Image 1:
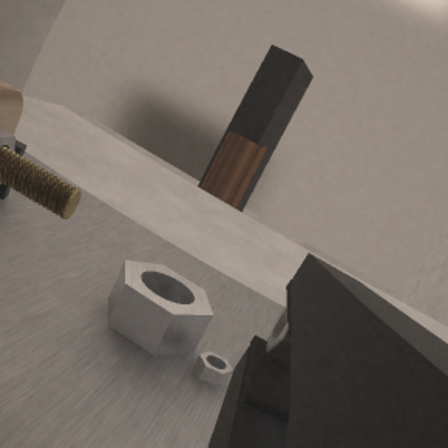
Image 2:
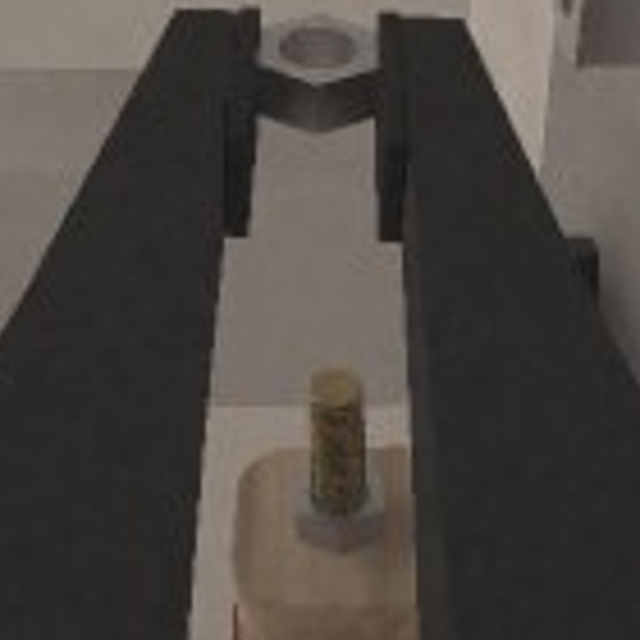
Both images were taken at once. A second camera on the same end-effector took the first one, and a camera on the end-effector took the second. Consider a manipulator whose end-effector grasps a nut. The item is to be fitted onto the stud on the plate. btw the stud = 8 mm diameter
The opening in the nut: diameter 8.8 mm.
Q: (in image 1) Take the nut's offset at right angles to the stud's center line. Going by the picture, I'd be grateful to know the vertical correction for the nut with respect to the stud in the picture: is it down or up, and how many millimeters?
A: Up, 2.4 mm
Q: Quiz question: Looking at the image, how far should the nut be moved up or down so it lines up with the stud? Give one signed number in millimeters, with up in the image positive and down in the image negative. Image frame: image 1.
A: +2.4 mm
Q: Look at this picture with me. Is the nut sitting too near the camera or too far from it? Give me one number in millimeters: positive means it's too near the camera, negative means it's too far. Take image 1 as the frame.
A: +8.8 mm
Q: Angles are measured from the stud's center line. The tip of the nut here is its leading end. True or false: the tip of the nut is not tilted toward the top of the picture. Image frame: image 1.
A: False
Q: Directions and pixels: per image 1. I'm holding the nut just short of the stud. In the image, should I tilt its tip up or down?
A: Down
